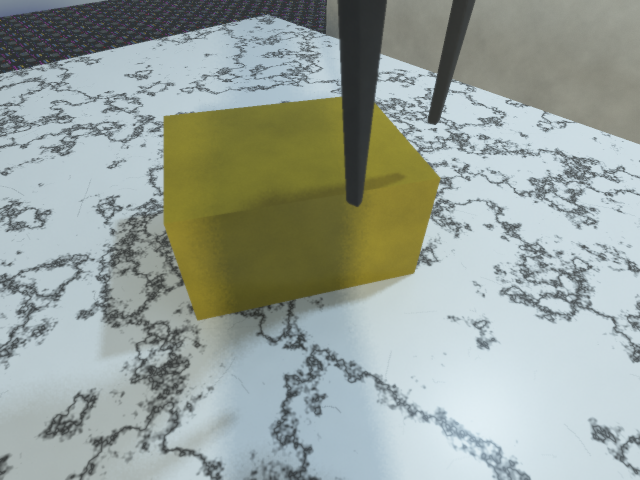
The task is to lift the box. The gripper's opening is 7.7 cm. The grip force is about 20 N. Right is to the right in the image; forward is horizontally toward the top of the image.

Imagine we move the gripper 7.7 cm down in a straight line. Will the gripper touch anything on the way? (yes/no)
yes
